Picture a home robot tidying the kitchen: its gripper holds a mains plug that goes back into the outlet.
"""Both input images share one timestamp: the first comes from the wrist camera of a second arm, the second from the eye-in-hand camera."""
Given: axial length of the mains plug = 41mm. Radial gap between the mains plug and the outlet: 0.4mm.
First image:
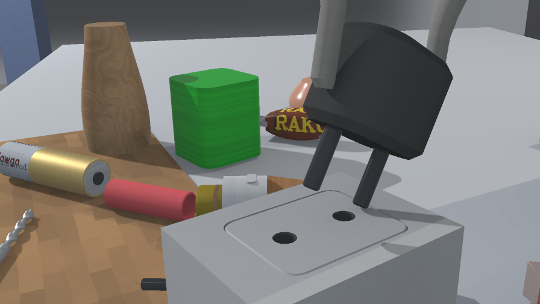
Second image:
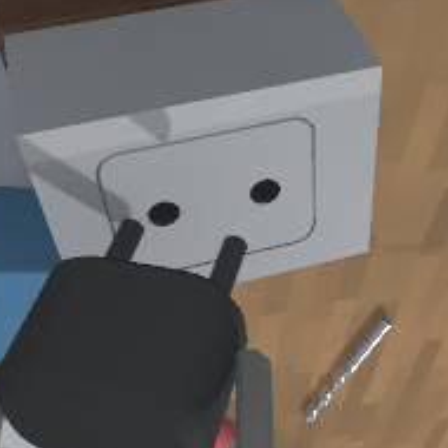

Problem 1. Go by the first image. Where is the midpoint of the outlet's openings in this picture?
(315,226)

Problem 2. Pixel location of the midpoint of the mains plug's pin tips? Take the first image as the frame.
(335,197)

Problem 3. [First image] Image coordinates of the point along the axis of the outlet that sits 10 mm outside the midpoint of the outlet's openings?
(315,189)

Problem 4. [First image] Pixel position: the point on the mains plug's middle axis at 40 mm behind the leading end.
(394,50)

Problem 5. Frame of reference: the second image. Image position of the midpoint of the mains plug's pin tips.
(184,233)

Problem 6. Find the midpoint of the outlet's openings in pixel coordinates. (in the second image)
(215,202)

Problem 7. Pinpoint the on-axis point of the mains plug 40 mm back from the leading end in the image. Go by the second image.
(99,430)

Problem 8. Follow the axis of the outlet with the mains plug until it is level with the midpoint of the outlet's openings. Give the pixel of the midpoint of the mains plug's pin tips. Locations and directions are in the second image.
(178,212)

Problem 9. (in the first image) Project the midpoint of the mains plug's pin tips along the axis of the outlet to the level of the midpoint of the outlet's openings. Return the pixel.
(335,218)

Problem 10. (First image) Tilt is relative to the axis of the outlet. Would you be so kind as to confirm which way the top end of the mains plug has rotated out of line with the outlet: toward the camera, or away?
Away

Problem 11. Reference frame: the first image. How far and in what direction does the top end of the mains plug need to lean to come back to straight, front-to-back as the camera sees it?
22° toward the camera

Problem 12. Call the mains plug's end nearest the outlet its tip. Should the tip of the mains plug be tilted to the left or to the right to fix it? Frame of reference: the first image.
The tip should be tilted to the right.

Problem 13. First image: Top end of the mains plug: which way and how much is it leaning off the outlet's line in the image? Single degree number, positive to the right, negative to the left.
21°

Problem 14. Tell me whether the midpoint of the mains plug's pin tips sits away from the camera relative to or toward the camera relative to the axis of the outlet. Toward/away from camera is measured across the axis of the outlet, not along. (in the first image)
away

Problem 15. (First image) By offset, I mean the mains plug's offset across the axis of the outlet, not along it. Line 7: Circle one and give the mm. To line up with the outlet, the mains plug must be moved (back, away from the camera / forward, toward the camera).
Forward, toward the camera, 4.8 mm

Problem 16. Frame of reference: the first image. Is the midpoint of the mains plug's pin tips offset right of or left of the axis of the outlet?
right

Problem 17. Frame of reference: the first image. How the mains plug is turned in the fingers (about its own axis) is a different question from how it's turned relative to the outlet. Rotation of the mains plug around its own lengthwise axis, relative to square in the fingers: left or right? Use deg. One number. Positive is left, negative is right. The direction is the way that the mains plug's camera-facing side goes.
2
